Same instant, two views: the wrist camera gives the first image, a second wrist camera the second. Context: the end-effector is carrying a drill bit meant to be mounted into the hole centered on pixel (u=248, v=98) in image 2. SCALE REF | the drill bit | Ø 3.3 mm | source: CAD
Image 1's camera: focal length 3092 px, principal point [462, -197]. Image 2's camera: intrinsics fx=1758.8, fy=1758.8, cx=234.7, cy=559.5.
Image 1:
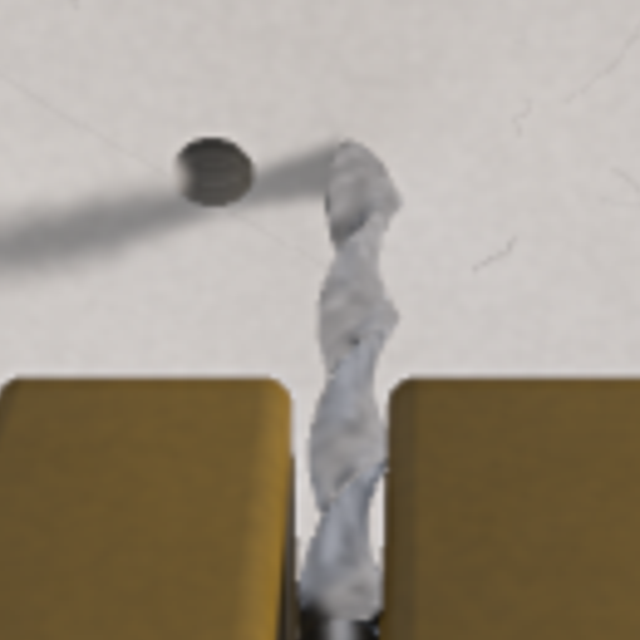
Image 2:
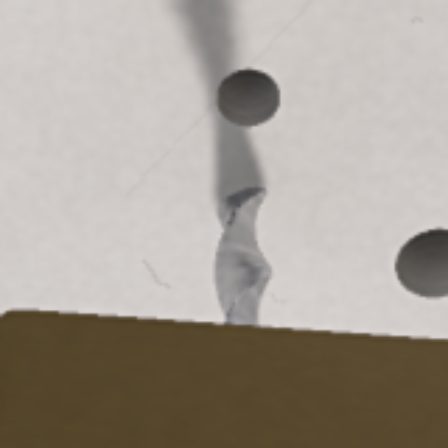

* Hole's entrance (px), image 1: [212, 172]
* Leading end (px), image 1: [366, 168]
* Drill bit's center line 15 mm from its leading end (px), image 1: [355, 383]
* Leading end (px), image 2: [241, 202]
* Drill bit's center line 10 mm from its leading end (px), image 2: [244, 305]
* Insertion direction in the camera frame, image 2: [-0.01, -0.70, 0.71]
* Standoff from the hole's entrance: 0.2 mm
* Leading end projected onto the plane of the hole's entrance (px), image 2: [241, 200]
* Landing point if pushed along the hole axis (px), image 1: [366, 166]
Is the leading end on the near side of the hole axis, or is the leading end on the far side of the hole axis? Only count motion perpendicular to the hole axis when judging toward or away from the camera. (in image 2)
Far side
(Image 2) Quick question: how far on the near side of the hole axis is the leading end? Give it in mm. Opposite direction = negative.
-6.6
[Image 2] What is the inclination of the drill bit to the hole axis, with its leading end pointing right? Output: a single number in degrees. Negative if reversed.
0.0
